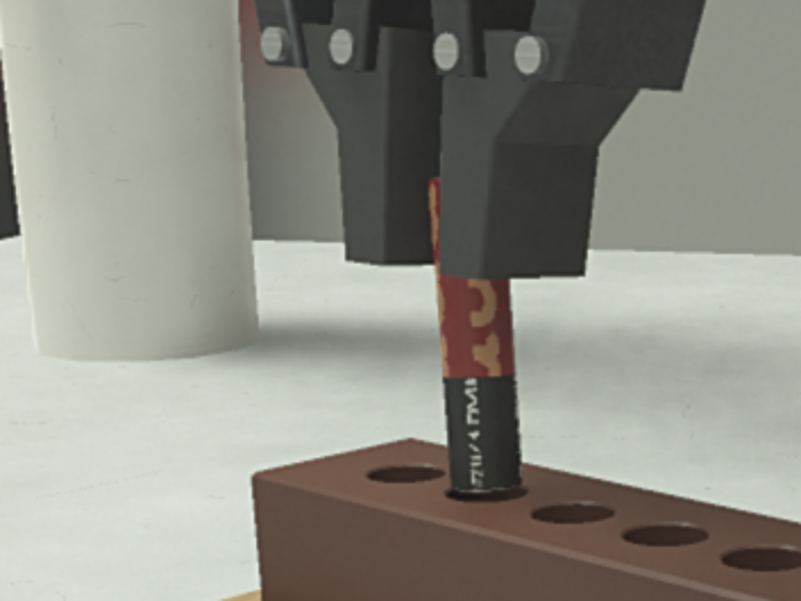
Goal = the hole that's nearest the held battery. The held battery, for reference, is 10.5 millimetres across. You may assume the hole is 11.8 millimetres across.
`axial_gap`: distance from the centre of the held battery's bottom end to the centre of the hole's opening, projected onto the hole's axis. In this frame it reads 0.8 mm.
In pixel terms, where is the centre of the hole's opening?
(486,491)
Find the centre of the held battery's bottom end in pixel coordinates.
(487,486)
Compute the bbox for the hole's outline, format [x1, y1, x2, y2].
[445, 482, 527, 502]
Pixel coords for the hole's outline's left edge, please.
(445,493)
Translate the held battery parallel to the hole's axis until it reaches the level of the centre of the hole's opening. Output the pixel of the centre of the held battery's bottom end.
(487,491)
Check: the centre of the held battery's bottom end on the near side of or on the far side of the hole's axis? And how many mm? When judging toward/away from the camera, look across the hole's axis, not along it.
Far side, 0.1 mm
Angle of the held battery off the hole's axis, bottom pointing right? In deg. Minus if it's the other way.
+1
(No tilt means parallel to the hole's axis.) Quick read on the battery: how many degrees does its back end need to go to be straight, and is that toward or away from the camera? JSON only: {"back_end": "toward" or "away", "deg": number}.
{"back_end": "toward", "deg": 7}
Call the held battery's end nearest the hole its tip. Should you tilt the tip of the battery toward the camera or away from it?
away
